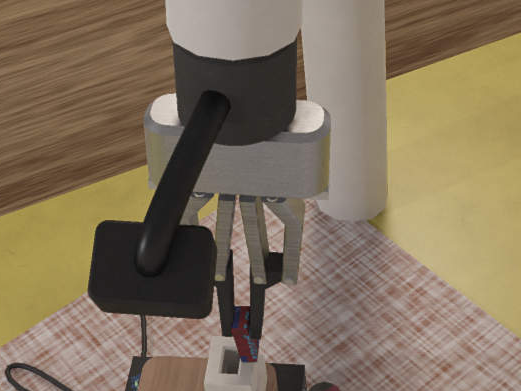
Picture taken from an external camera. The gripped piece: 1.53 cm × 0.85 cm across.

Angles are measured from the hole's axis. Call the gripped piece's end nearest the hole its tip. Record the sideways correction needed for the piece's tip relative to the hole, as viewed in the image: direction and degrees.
Left, 6°
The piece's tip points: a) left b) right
b
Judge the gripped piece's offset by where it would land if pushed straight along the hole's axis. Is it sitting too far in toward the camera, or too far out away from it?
Too far out away from it
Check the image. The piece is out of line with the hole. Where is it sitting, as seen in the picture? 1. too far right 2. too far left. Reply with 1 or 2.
1
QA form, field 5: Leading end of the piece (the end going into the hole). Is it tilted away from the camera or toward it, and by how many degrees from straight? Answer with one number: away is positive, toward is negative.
3°
